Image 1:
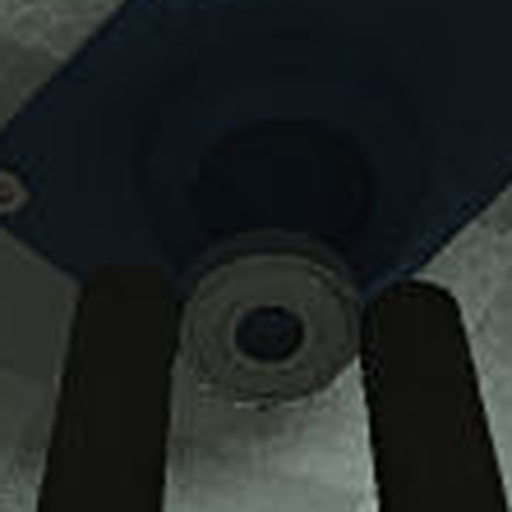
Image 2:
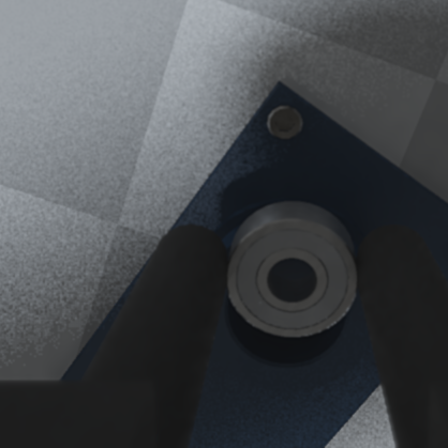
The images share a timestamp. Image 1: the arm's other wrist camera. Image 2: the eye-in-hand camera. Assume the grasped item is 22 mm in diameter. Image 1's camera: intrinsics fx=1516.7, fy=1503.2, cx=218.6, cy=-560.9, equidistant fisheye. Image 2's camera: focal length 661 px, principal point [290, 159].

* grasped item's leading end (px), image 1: [268, 305]
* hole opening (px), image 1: [285, 199]
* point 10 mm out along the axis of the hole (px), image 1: [287, 236]
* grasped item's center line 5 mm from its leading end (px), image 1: [269, 323]
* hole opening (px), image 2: [287, 312]
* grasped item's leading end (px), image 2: [292, 259]
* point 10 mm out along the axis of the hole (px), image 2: [286, 340]
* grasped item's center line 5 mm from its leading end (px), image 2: [292, 272]
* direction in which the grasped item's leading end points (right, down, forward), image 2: [0.01, -0.31, 0.95]
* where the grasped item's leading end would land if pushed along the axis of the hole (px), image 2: [292, 248]
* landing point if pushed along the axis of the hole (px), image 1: [267, 286]
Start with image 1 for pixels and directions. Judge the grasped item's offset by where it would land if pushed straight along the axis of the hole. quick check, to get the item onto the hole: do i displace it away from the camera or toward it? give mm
toward the camera, 12.9 mm
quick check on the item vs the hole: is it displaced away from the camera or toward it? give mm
away from the camera, 12.9 mm
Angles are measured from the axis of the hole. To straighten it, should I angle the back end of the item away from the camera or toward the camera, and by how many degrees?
Away from the camera, 3 degrees
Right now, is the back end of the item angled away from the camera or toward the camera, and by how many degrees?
Toward the camera, 3 degrees
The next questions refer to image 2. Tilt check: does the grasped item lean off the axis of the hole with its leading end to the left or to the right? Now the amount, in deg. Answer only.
0 degrees
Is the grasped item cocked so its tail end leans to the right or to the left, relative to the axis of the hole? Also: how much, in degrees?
0 degrees
